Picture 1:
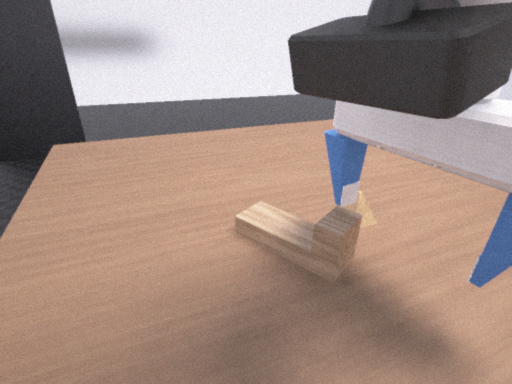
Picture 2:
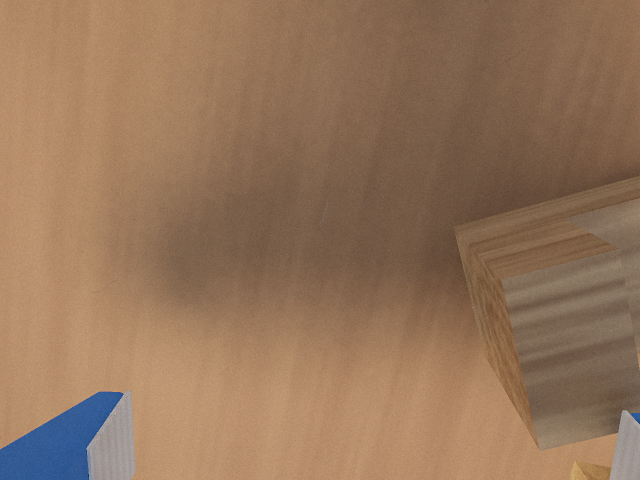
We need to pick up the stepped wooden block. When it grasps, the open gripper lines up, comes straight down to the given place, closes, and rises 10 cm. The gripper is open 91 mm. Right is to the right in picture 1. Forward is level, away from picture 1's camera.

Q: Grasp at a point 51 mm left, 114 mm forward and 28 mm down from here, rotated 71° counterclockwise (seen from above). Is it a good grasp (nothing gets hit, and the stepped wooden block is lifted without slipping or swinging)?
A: No.
